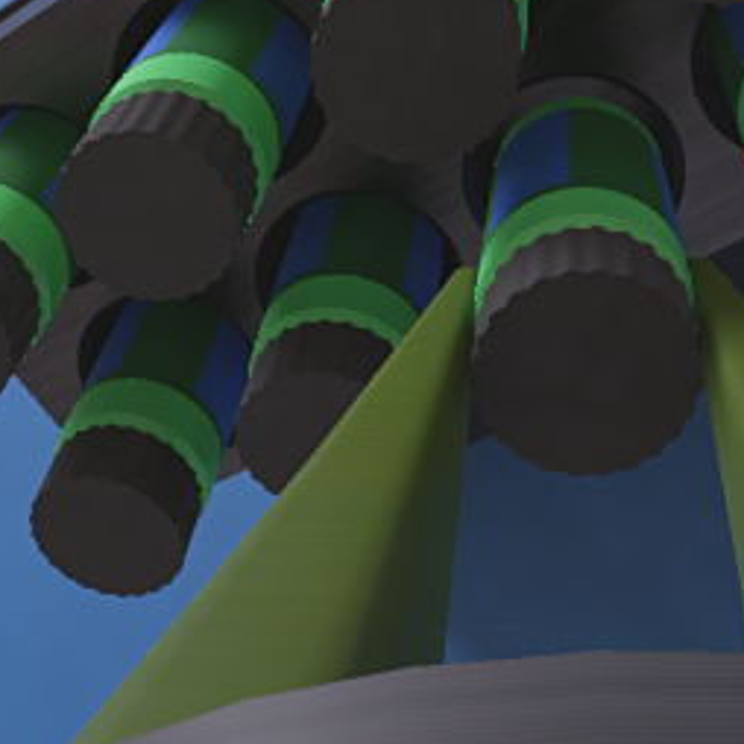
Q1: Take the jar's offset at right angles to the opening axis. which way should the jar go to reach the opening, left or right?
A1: left
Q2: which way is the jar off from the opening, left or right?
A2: right
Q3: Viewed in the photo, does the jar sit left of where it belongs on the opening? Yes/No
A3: No
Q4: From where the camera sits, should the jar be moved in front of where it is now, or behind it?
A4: behind
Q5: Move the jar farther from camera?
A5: Yes
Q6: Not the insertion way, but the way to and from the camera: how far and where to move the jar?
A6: 1 mm farther from the camera
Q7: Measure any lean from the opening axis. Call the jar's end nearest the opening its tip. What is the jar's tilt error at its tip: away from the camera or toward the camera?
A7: The tip is off by 8° away from the camera.
